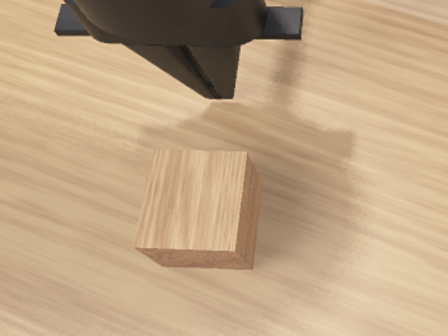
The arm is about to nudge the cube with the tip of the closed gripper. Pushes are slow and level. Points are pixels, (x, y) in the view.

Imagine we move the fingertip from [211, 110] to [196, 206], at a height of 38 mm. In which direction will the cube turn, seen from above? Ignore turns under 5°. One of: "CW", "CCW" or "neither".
neither
